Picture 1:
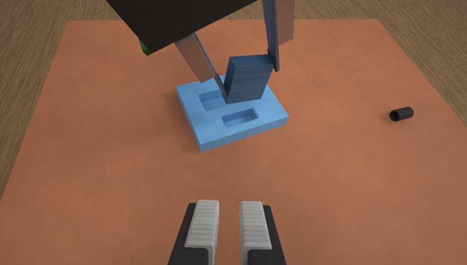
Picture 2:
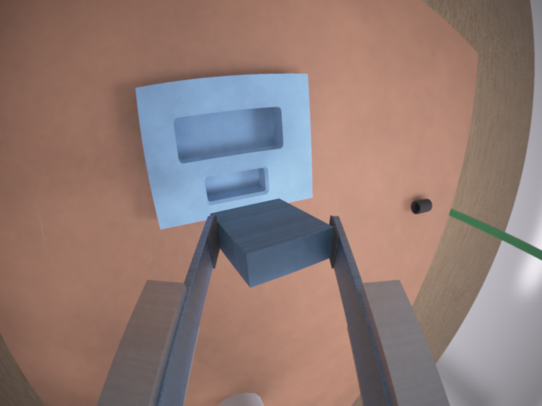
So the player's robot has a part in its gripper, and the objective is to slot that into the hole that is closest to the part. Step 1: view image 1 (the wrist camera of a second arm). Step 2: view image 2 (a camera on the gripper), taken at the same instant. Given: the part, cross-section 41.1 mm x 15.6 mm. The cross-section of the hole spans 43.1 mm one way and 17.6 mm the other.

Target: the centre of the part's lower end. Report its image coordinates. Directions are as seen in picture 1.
(241,96)
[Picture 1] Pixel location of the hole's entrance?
(239,116)
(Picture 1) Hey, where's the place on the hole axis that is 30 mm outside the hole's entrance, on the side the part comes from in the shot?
(242,100)
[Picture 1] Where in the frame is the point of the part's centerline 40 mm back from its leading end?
(251,65)
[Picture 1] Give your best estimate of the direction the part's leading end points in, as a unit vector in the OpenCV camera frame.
[-0.20, 0.60, 0.77]
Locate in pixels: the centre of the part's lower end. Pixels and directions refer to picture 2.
(247,218)
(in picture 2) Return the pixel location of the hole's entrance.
(236,185)
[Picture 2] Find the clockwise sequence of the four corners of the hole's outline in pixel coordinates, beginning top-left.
(204,178), (265,168), (267,191), (208,203)
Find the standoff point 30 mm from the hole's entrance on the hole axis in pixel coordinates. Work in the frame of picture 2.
(249,198)
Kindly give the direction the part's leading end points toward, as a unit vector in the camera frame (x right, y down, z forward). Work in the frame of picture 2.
[-0.49, -0.28, 0.83]
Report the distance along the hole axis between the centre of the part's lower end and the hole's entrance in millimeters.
44.6 mm
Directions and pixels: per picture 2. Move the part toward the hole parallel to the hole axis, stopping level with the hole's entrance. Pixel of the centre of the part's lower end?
(229,194)
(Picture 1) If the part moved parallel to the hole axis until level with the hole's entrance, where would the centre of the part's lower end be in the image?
(237,121)
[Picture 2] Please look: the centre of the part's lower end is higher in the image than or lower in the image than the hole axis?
Lower
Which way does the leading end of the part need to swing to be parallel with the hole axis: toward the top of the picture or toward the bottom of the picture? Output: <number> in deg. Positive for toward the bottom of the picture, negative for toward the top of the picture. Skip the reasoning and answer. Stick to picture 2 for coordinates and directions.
-1
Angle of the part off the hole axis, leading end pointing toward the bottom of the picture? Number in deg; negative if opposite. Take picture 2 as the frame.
1
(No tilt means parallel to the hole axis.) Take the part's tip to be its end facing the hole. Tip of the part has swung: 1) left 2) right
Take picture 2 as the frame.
1
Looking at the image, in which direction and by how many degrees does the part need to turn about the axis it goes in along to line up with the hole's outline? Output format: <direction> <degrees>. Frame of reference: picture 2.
counterclockwise 2
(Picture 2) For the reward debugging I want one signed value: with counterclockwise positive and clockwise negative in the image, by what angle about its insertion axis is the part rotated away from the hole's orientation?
-2°
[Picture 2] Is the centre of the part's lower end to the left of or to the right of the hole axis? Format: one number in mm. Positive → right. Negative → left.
-5.7
